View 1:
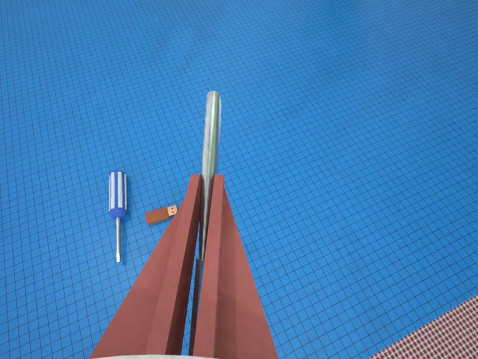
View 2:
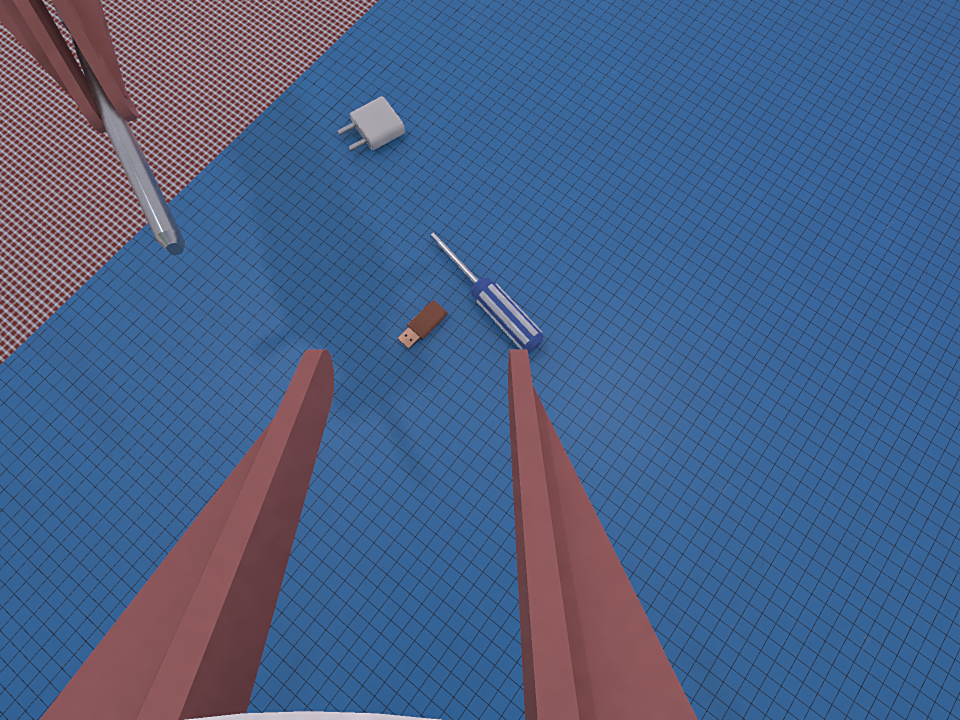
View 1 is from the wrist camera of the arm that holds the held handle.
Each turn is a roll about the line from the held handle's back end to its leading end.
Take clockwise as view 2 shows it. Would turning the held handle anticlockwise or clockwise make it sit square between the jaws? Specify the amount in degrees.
5° anticlockwise

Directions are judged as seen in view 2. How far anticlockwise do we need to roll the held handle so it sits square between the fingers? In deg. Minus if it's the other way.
5

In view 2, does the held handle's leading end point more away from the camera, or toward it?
toward
